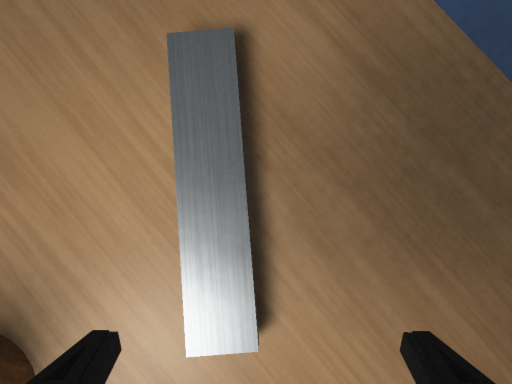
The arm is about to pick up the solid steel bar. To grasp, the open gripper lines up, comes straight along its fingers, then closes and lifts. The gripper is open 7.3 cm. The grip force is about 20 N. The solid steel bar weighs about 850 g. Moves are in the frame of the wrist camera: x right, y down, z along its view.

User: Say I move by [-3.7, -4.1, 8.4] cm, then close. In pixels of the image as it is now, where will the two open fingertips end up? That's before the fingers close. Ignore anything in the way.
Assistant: [118, 188] and [257, 187]

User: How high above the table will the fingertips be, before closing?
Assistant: 0.8 cm

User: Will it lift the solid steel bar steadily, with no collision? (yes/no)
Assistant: yes

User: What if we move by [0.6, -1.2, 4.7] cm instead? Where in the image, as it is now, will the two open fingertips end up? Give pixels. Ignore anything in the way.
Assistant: [183, 257] and [362, 257]
